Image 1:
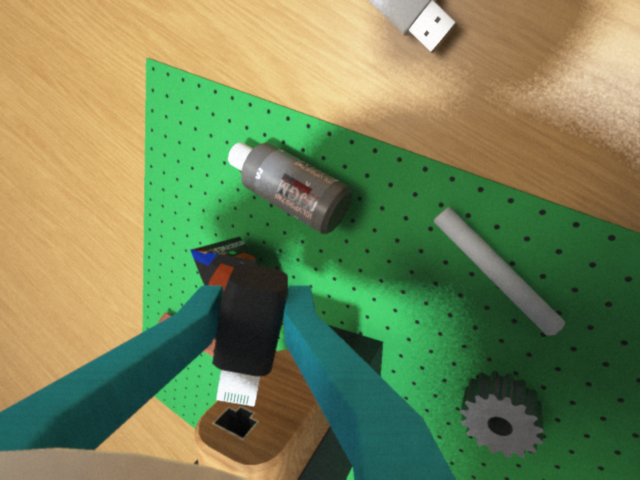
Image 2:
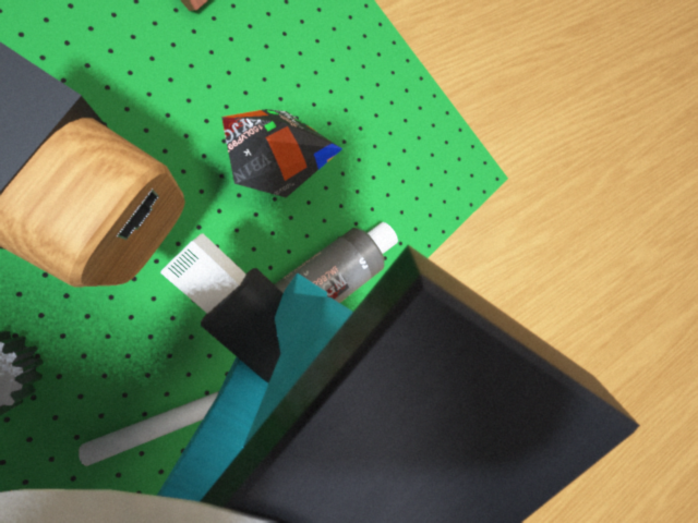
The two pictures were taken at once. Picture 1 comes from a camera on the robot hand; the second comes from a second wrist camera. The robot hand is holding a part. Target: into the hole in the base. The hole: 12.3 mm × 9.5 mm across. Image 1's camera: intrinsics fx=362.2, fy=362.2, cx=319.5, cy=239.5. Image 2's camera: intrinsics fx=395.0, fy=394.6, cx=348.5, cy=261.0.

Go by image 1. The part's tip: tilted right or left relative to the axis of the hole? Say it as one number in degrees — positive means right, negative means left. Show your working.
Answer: Tip at (237, 395)
30 mm back along its center line: (252, 316)
If it were straight, that would be at (229, 313)
The difference has a component of 22.7 px right
At about 3.57 px/mm, that's 22.7 / 3.57 = 6.4 mm
Its tail end leans asin(6.4 / 30) = 12° that way, so its tip points left
=> -12

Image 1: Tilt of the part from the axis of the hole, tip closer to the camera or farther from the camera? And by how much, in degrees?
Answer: Farther, 4 degrees

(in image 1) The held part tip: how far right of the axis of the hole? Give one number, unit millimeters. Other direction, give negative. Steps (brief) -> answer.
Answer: Tip at (237, 395), hole at (235, 422)
Gap along the axis ≈ 12.6 mm
Pushed straight in, it lands at (240, 425)
Its miss has a component of 4.7 px right
Scale that way ≈ 3.16 px/mm
Offset = 4.7 / 3.16 = 1.5 mm
=> 1.5

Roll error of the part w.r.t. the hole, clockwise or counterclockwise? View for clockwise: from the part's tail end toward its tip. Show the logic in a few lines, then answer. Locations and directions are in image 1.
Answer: Across its tip, its midline runs from (219, 392) to (255, 398)
Matched to the hole, that would run from (223, 386) to (251, 404)
So it's rolled about 28° counterclockwise
=> Counterclockwise

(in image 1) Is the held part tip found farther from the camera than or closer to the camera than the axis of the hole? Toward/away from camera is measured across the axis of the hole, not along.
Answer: Closer
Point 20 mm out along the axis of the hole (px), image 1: (230, 374)
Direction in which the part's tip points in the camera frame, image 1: [-0.22, 0.91, 0.35]
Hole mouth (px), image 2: (139, 215)
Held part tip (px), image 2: (181, 252)
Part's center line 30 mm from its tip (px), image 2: (270, 333)
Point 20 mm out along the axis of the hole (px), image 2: (214, 261)
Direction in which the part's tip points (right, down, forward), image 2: [-0.66, -0.70, -0.26]
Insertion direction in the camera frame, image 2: [-0.81, -0.54, -0.21]
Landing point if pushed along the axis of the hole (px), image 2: (133, 222)

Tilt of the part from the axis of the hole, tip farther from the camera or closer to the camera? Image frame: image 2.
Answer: Closer

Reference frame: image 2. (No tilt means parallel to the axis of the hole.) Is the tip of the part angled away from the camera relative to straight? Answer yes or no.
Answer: no

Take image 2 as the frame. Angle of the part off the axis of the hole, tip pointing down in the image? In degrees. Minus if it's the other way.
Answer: -11
